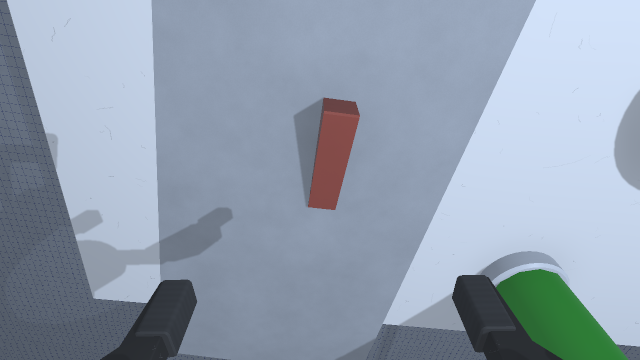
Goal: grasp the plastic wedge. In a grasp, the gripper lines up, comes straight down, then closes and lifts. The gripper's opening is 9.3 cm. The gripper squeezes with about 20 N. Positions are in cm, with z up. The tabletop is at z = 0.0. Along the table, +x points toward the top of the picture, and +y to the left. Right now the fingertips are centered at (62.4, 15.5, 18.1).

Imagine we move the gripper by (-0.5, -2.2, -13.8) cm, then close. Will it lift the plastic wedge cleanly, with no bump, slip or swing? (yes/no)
no
